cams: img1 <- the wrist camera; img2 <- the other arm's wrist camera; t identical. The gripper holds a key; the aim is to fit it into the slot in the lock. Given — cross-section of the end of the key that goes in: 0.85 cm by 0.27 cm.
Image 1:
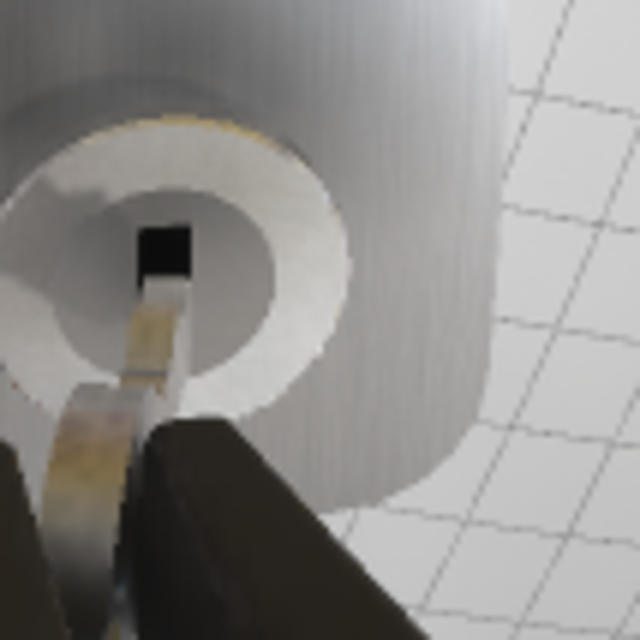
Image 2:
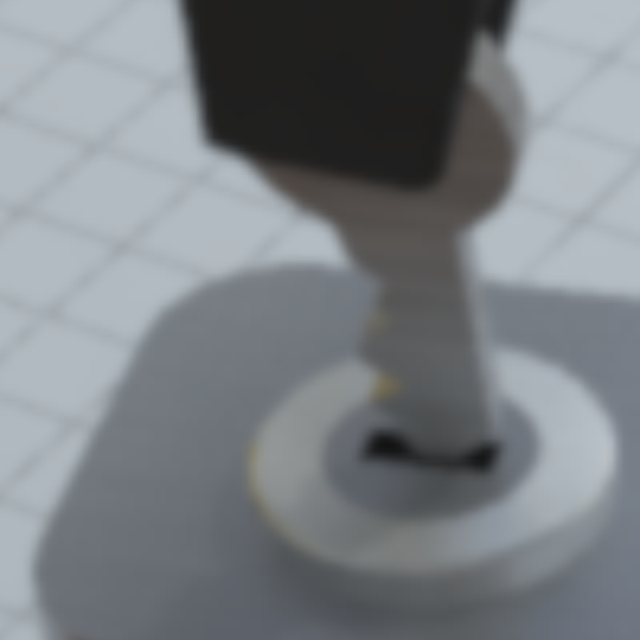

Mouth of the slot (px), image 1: [164, 288]
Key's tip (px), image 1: [173, 298]
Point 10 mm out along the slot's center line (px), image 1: [174, 359]
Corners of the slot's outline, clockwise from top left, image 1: [139, 227], [191, 224], [188, 347], [136, 349]
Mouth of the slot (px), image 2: [431, 451]
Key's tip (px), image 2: [442, 442]
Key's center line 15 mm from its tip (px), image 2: [411, 288]
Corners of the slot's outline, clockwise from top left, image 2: [371, 428], [504, 443], [491, 474], [357, 459]
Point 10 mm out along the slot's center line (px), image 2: [418, 331]
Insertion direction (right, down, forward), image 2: [0.01, 0.75, 0.66]
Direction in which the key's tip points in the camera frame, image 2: [0.04, 0.62, 0.78]
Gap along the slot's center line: 0.0 cm
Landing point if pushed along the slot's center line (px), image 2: [442, 446]
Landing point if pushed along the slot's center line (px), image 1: [172, 295]
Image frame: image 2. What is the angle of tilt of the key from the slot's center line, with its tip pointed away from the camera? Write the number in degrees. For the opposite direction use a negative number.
10
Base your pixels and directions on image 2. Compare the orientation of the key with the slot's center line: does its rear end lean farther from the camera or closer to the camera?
Closer
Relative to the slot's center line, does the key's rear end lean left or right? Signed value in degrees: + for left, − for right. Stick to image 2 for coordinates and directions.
3
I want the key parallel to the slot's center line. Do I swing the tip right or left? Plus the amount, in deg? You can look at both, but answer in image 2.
3° left
